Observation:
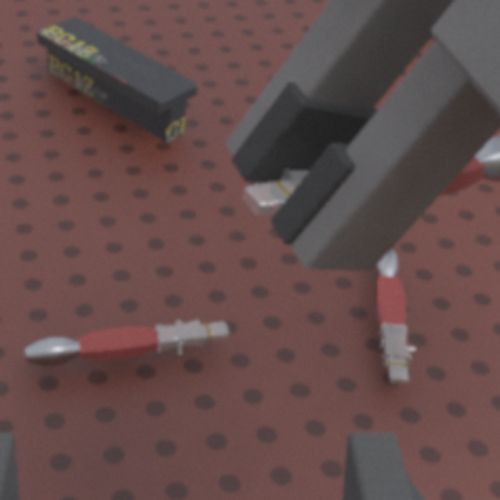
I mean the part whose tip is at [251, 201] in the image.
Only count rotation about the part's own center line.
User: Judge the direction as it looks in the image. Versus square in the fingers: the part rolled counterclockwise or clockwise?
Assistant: counterclockwise
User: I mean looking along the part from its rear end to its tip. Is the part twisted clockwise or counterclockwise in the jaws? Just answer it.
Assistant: clockwise
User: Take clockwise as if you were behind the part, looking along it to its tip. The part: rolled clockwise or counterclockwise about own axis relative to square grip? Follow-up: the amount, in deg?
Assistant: 12° clockwise
